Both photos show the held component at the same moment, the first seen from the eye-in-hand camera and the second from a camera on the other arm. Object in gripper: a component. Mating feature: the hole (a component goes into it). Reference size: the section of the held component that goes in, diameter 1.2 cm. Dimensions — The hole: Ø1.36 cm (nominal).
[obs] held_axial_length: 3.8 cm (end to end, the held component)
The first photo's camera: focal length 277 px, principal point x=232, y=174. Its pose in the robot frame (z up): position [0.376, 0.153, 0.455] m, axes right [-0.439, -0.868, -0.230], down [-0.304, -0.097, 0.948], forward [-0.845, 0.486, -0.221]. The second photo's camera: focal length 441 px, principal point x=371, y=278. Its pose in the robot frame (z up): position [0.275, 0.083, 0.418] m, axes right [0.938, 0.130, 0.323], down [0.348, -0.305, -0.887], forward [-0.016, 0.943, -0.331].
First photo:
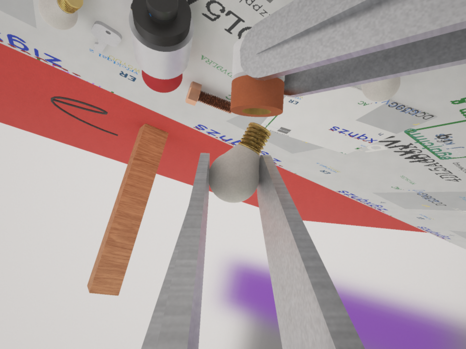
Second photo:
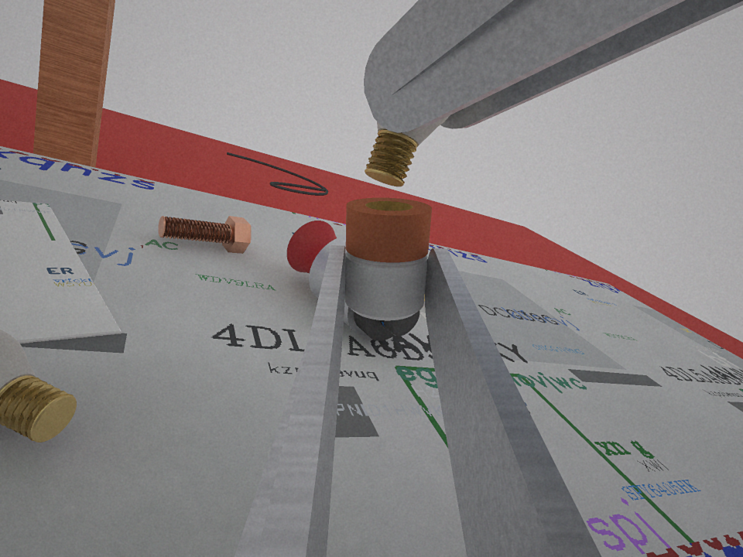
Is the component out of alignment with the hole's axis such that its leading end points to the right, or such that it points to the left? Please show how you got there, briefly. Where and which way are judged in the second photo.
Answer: Leading end at x=383, y=179
10 mm back along its center line: x=395, y=145
If it were straight, that would be at x=385, y=141
The difference has a component of 10.7 px to the right
At about 3.67 px/mm, that's 10.7 / 3.67 = 2.9 mm
Its rear end leans asin(2.9 / 10) = 17° that way, so its leading end points to the left
Answer: Left

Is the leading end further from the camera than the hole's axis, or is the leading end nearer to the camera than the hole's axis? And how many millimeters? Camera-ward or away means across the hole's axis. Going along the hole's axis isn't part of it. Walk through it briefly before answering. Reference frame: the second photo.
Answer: The second photo: leading end at x=383, y=179, hole at x=389, y=205
The first photo: leading end at x=260, y=128, hole at x=256, y=111
Let g be the gap along the axis, d the offset away from the second photo's camera, and s the offset to the right in the second photo
s ≈ -1.9 mm
In the second photo it looks 7.1 mm out along the axis: 0.98 g + 0.2 d = 7.1
In the first photo it looks 2.4 mm across the axis (right is positive): -0.86 d - 0.5 s = 2.4
Solving: g = 7.6 mm, d = -1.7 mm
Answer: 1.7 mm nearer

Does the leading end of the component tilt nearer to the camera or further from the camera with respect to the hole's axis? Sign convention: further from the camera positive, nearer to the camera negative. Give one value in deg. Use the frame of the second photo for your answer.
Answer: -20

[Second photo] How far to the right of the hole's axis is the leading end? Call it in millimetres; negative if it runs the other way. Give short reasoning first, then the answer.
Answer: Leading end at x=383, y=179, hole at x=389, y=205
Gap along the axis ≈ 7.6 mm
Pushed straight in, it lands at x=382, y=206
Its miss has a component of 6.7 px to the left
Scale that way ≈ 3.51 px/mm
Offset = 6.7 / 3.51 = 1.9 mm
Answer: -1.9

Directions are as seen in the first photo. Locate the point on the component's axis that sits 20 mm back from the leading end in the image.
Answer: x=240, y=165

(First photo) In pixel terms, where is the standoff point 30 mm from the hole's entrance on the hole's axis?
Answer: x=253, y=175

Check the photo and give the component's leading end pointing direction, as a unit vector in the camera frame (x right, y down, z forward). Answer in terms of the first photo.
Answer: [0.48, -0.88, 0.05]

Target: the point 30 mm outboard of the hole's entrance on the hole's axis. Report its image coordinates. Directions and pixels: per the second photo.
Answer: x=394, y=92

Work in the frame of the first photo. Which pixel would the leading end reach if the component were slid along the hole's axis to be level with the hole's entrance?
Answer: x=261, y=112

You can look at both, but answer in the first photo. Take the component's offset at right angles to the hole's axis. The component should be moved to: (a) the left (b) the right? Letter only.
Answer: a

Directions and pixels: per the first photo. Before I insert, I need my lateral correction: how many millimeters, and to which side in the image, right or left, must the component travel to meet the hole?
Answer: 2.4 mm, left
